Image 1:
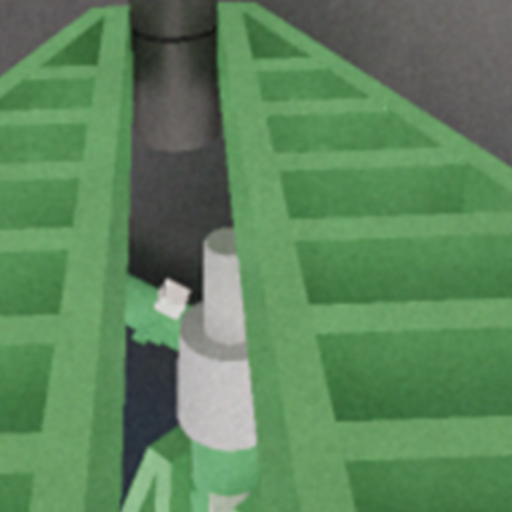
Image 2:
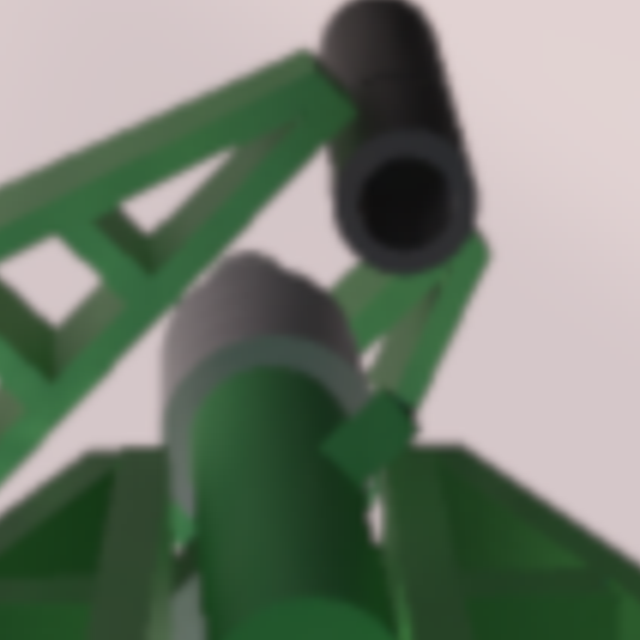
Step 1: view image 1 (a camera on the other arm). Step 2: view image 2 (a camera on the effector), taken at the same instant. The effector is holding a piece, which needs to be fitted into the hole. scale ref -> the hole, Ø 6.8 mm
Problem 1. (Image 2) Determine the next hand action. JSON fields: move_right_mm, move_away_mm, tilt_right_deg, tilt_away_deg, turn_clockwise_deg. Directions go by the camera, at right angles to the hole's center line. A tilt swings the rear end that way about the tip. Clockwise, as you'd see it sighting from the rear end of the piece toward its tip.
{"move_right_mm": 11.2, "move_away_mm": -1.9, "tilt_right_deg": -3, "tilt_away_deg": 1, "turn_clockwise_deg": 0}
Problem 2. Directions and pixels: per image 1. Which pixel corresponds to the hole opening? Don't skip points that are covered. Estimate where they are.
(177, 132)
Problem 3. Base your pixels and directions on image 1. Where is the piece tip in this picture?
(229, 242)
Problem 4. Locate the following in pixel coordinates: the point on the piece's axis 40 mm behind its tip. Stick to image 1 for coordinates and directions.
(226, 492)
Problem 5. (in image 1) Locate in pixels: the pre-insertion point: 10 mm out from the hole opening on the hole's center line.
(180, 204)
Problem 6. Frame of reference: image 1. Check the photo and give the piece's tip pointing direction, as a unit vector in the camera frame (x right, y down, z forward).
[-0.01, -0.91, -0.42]
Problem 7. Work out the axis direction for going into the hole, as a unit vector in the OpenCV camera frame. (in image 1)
[-0.03, -0.93, -0.37]
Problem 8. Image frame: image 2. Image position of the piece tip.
(248, 292)
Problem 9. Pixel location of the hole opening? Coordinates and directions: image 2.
(406, 204)
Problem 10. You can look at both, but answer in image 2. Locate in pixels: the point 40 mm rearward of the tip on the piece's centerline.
(286, 547)
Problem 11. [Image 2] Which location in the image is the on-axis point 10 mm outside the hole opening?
(414, 252)
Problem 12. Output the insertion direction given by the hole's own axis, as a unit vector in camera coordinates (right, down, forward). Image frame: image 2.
[-0.02, -0.50, 0.87]
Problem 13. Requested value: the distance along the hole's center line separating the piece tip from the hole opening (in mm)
9.8 mm
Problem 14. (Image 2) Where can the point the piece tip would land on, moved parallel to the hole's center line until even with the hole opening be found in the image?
(248, 244)
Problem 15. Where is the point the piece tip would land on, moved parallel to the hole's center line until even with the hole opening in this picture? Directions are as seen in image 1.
(228, 167)
